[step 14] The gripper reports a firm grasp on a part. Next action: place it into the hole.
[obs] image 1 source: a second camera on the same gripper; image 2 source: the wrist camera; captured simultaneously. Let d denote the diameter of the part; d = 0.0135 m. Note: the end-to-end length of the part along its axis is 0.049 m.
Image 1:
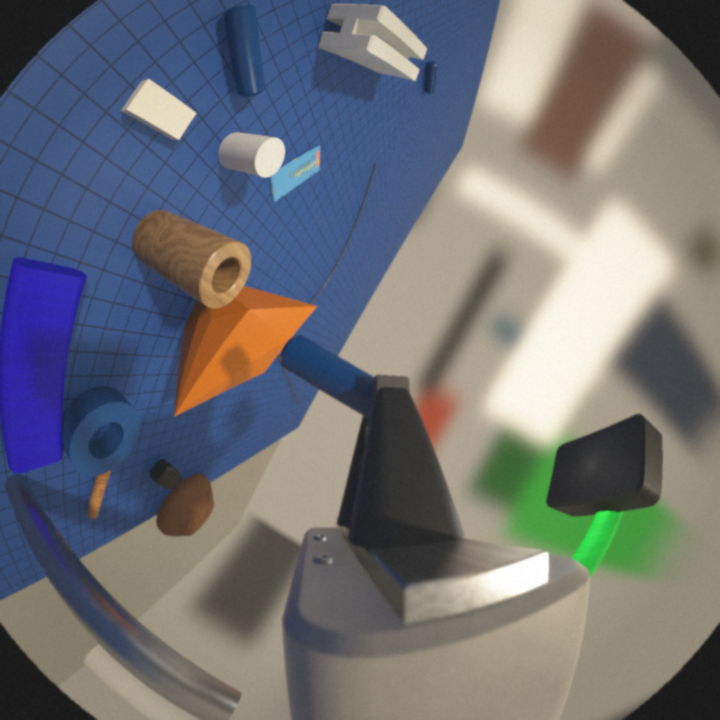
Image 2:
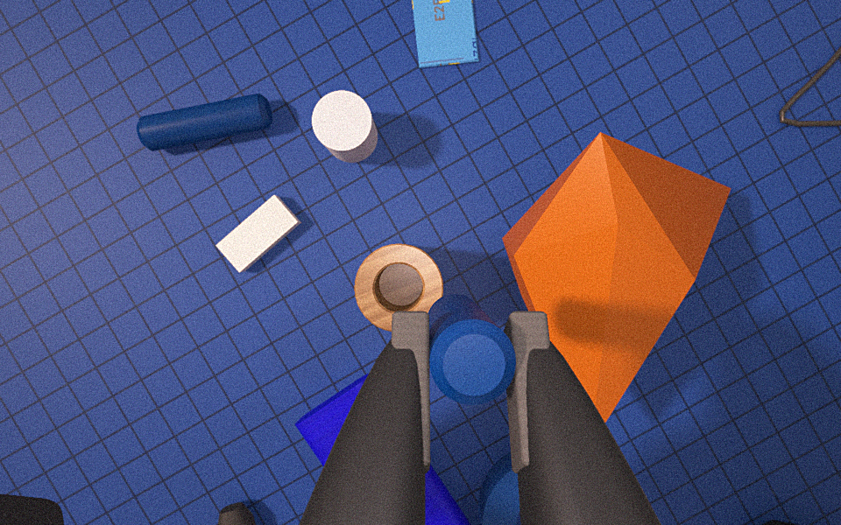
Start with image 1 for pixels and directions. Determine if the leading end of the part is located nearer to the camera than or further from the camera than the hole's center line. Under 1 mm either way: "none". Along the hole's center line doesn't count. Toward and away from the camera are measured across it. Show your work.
Tip at (287, 348), hole at (227, 276)
Gap along the axis ≈ 32.1 mm
Pushed straight in, it lands at (226, 310)
Its miss has a component of 16.0 px further from the camera
Scale that way ≈ 1.48 px/mm
Offset = 16.0 / 1.48 = 10.8 mm
=> Further
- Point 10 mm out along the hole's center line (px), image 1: (246, 286)
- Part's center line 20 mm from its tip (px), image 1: (334, 376)
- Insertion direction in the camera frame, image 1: [-0.86, -0.49, 0.11]
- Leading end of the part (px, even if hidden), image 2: (454, 321)
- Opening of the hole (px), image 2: (398, 288)
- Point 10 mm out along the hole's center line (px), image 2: (397, 290)
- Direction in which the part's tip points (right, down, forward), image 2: [0.00, -0.03, 1.00]
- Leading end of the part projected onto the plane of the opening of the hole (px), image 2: (447, 306)
